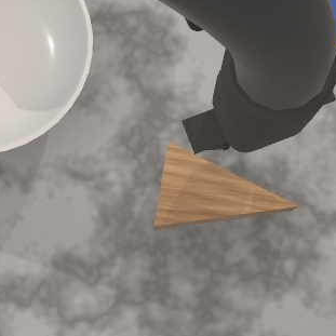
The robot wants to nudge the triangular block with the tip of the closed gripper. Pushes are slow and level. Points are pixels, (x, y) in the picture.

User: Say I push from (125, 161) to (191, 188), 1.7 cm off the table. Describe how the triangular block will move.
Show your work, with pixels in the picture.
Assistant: In the picture, it goes mostly right.
The center of mass is at (205, 193).
The push's line passes through the center of mass.
Pushing right, through the center of mass, slides it with almost no turn.
Answer: It slides along with almost no turn.
